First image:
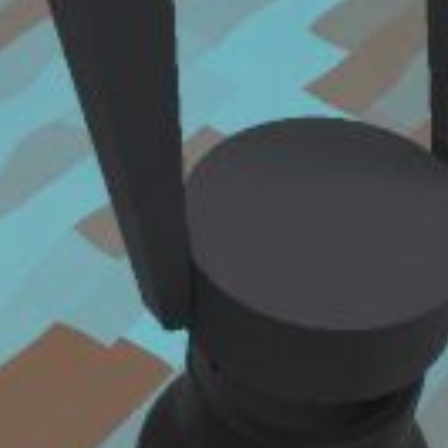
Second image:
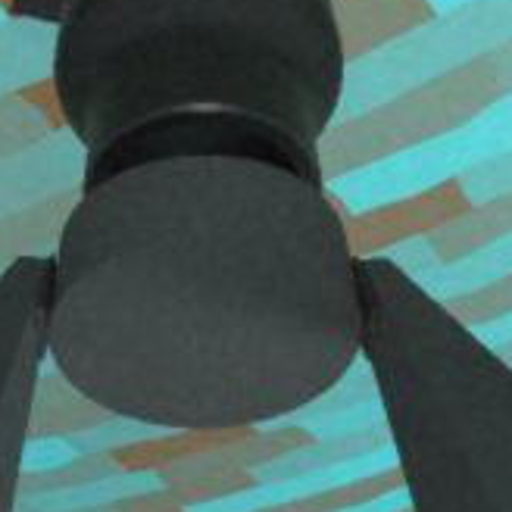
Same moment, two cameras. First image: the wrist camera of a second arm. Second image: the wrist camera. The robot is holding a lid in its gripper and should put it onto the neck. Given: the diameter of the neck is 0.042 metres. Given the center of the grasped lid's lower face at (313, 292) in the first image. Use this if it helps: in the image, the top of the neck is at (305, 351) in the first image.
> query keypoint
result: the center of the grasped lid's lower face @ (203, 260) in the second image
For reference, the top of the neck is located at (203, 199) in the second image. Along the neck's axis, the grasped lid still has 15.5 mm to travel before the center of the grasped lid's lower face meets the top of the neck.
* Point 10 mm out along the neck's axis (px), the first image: (312, 315)
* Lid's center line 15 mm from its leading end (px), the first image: (325, 229)
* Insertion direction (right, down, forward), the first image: [0.02, 0.64, 0.77]
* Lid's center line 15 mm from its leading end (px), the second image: (205, 329)
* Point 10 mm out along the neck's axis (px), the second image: (204, 238)
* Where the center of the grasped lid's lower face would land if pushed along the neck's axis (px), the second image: (201, 197)
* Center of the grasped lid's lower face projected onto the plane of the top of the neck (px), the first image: (302, 350)

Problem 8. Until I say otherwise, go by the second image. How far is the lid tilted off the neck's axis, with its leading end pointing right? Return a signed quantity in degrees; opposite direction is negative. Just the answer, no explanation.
0
